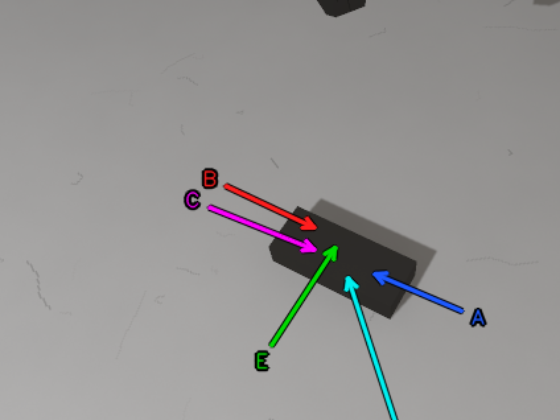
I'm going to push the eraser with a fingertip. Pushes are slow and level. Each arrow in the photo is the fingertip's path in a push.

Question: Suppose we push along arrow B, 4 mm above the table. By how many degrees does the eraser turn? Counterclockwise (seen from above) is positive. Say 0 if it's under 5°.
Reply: -9
